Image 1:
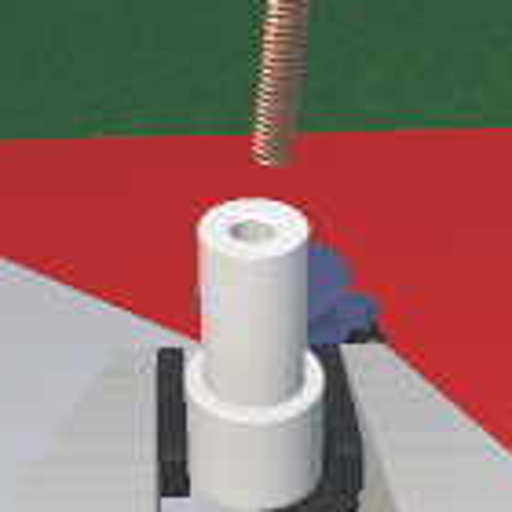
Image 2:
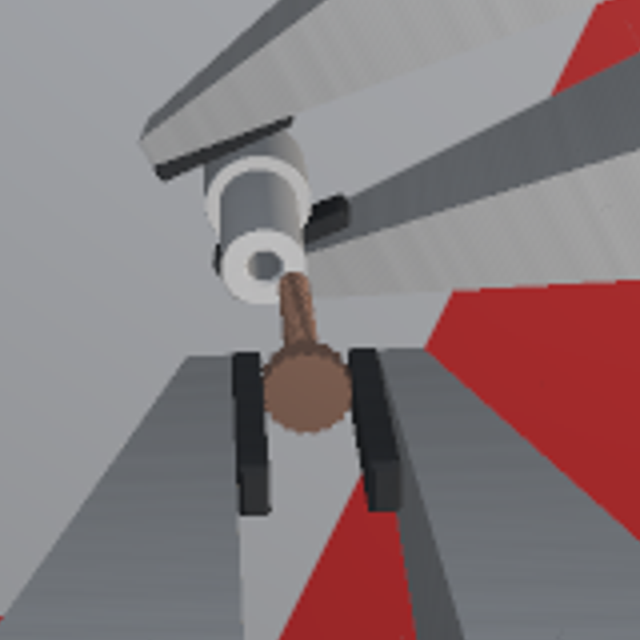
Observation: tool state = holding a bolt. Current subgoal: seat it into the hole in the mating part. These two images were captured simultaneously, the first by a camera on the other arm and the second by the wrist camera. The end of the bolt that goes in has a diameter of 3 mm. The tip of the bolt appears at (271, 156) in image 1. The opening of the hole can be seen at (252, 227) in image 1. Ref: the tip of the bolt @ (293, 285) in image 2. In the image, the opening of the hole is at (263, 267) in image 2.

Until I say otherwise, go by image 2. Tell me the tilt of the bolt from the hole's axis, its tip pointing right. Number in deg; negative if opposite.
0
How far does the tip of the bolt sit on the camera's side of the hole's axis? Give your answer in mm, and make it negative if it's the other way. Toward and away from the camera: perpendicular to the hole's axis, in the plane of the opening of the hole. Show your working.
Image 2: tip at (293, 285), hole at (263, 267)
Image 1: tip at (271, 156), hole at (252, 227)
Let g be the gap along the axis, d the offset away from image 2's camera, and s the offset to the right in image 2
s ≈ 2.6 mm
In image 2 it looks 1.8 mm out along the axis: 0.47 g + 0.88 d - 0.02 s = 1.8
In image 1 it looks 5.1 mm out along the axis: 0.84 g + 0.17 d - 0.52 s = 5.1
Solving: g = 8.1 mm, d = -2.2 mm
So: 2.2
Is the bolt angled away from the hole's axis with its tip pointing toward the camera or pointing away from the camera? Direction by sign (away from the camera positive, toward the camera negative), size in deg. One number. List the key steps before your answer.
Tip at (293, 285)
20 mm back along its center line: (306, 385)
If it were straight, that would be at (309, 405)
The difference has a component of 19.1 px toward the camera
At about 10.57 px/mm, that's 19.1 / 10.57 = 1.8 mm
Its tail end leans asin(1.8 / 20) = 5° that way, so its tip points away from the camera
So: 5
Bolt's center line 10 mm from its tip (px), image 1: (284, 29)
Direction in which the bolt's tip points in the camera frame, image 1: [-0.01, 0.84, 0.55]
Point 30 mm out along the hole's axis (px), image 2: (280, 444)
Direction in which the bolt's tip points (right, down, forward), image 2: [0.06, -0.33, 0.94]
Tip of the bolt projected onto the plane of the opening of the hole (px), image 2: (288, 244)
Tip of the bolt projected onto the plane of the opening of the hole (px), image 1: (271, 251)
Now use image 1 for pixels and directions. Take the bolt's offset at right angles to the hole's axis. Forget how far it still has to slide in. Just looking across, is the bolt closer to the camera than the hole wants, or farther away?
closer
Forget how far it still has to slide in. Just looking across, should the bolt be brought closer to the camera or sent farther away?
farther away
